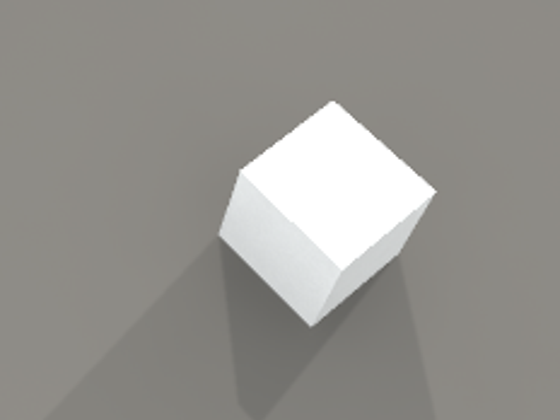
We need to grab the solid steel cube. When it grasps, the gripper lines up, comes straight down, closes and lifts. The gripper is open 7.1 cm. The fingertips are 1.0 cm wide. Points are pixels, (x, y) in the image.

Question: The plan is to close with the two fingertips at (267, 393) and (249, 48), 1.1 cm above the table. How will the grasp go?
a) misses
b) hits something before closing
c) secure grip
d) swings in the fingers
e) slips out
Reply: e
